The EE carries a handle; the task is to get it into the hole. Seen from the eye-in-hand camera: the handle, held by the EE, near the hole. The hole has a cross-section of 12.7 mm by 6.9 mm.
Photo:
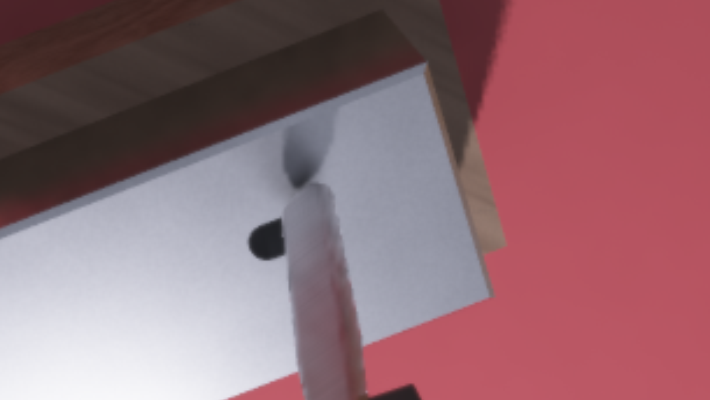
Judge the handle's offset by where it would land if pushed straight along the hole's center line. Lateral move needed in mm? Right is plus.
-5.9 mm
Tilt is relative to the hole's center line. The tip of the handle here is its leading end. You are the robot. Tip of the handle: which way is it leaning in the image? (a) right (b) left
a
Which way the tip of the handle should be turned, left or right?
It should be turned to the left.
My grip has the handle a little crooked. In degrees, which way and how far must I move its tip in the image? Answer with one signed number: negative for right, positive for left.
5°
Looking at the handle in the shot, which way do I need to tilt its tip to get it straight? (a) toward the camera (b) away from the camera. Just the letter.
b
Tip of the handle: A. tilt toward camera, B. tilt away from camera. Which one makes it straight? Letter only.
B
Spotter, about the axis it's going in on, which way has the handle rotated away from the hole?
Counterclockwise
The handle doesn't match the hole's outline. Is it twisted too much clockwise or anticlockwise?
anticlockwise
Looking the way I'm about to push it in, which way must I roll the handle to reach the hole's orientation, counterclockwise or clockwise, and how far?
Clockwise, 20°.
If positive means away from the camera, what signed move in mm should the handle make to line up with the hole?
+6.7 mm
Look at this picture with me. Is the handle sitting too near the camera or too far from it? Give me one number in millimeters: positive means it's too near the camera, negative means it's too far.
+6.7 mm
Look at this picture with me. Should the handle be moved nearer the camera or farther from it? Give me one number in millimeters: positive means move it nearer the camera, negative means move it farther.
-6.7 mm
